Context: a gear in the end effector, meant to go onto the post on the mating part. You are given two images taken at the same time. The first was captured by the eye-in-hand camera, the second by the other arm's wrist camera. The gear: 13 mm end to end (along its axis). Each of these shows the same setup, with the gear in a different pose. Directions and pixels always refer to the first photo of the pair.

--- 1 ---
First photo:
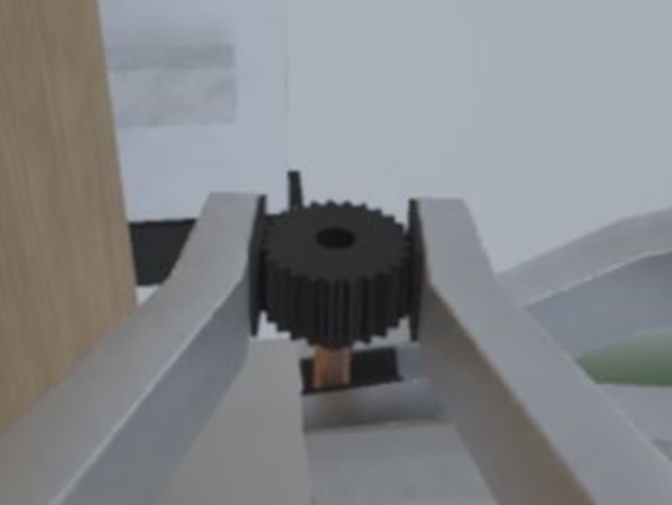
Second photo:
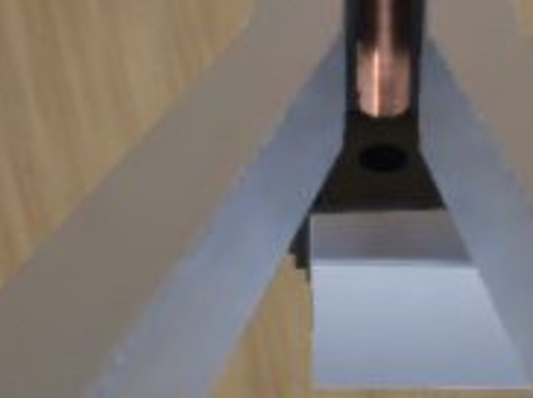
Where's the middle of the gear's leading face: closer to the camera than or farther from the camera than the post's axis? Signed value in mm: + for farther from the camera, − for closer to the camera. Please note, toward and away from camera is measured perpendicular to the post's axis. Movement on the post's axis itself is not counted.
0.0
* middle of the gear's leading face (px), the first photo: (334, 299)
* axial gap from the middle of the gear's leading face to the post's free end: 8.4 mm

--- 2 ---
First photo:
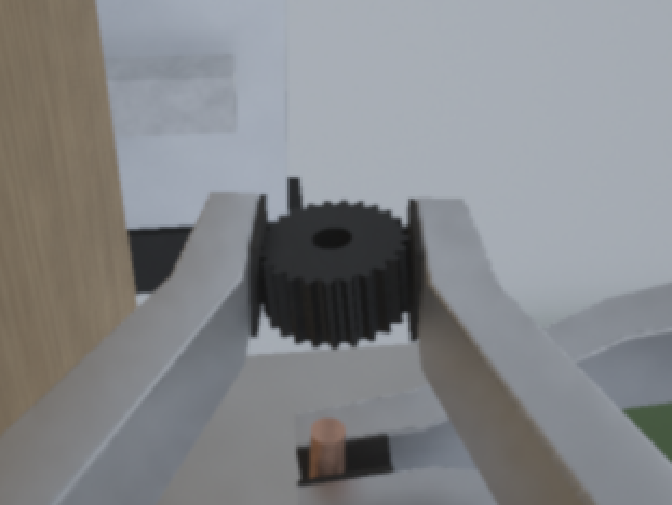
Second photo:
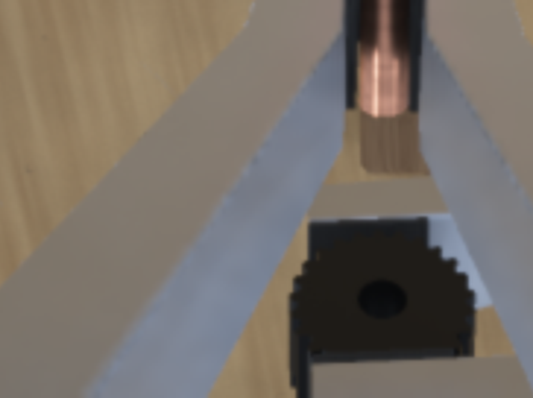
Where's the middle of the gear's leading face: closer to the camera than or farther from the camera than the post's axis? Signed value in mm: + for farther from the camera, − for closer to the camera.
-0.1
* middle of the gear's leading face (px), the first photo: (338, 299)
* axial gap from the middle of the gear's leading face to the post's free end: 29.8 mm
